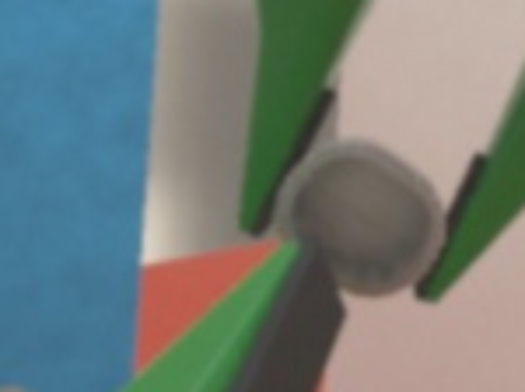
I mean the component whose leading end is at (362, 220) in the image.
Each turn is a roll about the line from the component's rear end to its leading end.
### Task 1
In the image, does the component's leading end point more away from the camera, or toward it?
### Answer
toward
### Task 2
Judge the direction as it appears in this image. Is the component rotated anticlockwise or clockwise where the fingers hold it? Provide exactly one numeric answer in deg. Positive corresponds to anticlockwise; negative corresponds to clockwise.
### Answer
-12
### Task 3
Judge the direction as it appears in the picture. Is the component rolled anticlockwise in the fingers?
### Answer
no
